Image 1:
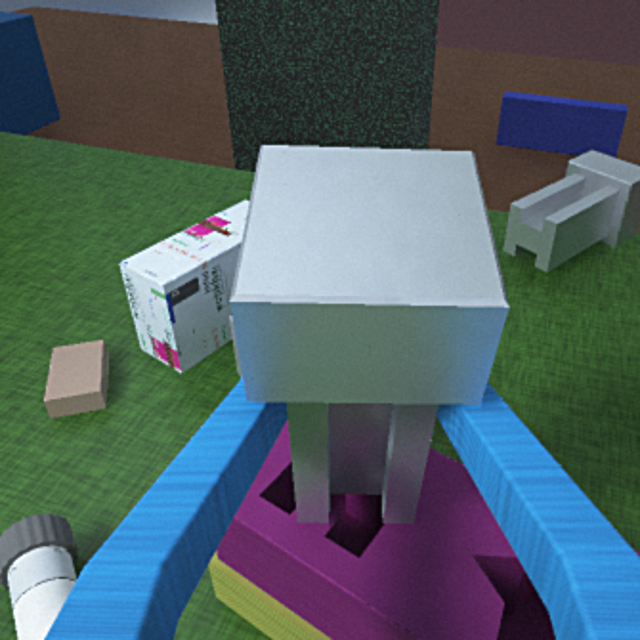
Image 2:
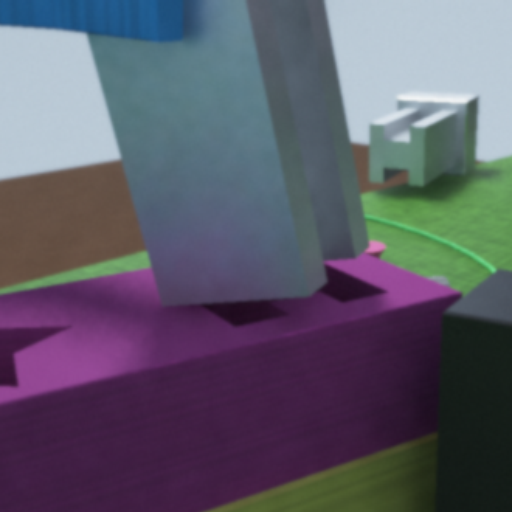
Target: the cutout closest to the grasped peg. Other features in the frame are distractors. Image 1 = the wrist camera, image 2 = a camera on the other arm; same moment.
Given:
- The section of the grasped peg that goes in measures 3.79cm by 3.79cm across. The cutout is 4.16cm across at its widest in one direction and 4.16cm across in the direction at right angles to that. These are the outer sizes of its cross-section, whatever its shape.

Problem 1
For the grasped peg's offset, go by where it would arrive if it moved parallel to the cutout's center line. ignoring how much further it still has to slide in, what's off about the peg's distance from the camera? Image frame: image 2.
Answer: it's too close

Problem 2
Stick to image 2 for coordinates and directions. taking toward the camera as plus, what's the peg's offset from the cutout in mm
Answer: +5 mm

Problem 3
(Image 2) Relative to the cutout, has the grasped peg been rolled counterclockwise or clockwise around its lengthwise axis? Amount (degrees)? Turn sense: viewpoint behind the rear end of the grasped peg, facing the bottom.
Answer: 35° counterclockwise

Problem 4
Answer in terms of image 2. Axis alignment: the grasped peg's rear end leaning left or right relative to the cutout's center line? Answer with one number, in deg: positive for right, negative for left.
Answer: -10

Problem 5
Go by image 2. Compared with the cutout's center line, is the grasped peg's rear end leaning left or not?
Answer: yes

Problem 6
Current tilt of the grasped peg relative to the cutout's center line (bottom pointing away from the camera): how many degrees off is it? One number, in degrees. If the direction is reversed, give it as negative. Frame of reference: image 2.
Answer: -4

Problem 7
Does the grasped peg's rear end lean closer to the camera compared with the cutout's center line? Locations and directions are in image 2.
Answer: no
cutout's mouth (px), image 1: [343, 482]
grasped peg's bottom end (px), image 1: [356, 470]
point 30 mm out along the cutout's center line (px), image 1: [343, 422]
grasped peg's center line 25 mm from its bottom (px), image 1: [358, 431]
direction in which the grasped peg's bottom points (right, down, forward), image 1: [-0.05, 0.69, 0.72]
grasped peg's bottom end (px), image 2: [270, 275]
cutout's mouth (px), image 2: [272, 285]
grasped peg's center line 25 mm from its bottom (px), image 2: [246, 171]
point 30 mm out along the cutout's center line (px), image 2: [266, 162]
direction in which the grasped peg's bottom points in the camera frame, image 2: [0.17, 0.92, 0.36]
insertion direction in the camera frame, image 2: [0.00, 0.91, 0.40]
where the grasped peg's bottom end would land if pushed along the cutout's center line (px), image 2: [271, 291]
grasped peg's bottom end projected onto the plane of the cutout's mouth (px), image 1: [356, 477]
